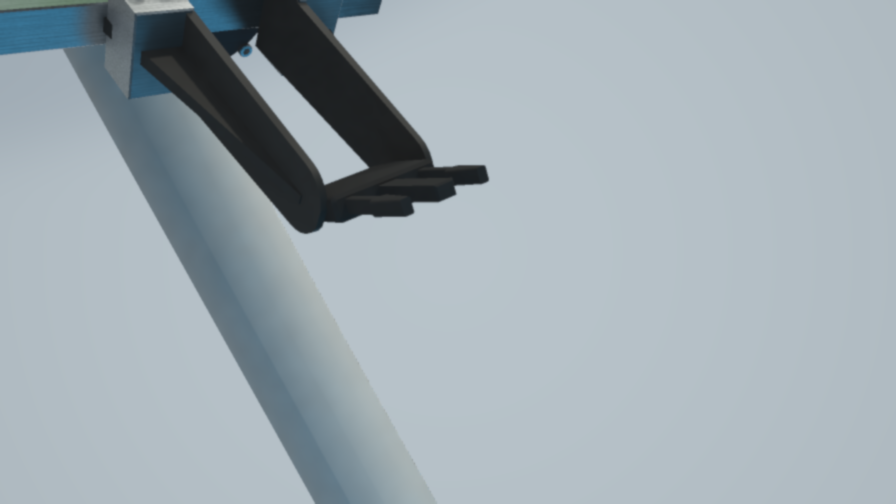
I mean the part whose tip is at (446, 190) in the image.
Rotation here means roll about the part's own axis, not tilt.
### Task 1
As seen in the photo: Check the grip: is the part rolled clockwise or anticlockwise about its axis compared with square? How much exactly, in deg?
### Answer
6 degrees anticlockwise

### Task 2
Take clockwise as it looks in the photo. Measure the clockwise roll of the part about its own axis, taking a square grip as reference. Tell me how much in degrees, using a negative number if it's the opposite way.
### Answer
-6

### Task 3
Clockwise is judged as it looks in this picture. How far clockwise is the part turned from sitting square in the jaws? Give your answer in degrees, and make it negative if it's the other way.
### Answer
-6

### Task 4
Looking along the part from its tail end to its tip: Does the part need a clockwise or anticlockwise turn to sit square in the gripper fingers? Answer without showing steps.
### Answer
Anticlockwise
